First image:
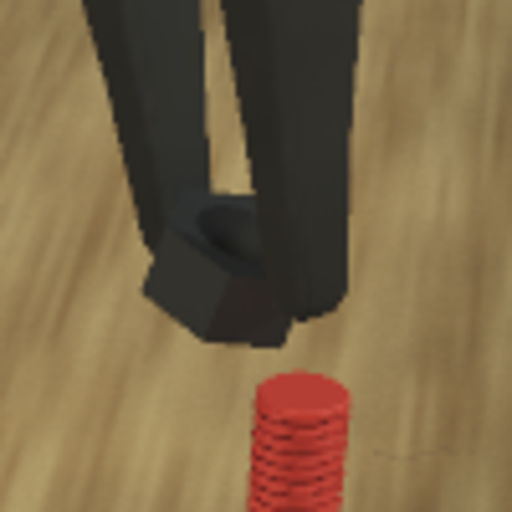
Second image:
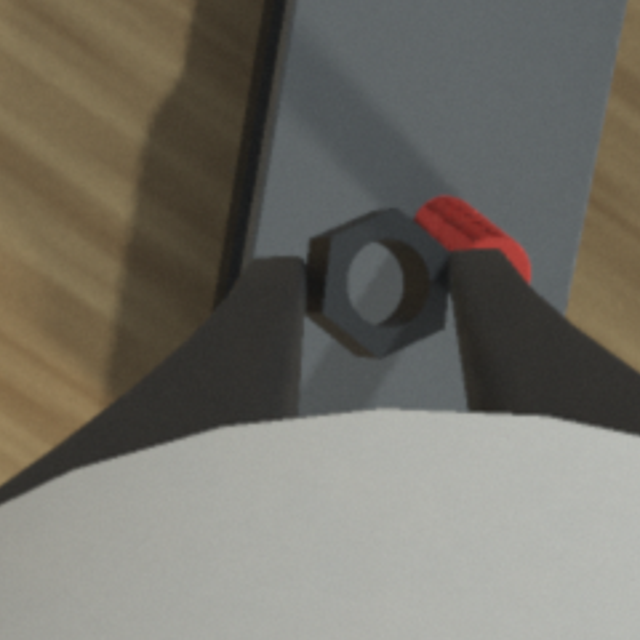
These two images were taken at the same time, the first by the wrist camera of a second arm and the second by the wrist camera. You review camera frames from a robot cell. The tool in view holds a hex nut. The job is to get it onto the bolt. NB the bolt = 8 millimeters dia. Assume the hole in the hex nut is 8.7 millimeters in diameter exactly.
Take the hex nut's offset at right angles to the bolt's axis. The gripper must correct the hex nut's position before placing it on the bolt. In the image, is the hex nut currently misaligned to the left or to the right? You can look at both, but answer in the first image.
To the left

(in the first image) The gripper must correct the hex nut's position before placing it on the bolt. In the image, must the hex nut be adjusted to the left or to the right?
To the right

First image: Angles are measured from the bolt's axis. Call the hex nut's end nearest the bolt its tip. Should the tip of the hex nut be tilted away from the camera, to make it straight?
No

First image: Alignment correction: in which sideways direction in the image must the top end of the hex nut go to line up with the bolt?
Left

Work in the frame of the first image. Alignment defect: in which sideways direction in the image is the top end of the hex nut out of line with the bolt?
Right

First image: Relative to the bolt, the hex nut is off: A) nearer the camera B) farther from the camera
B

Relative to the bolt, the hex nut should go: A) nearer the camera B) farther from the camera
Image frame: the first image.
A

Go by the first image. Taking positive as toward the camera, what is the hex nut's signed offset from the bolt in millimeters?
-11.6 mm
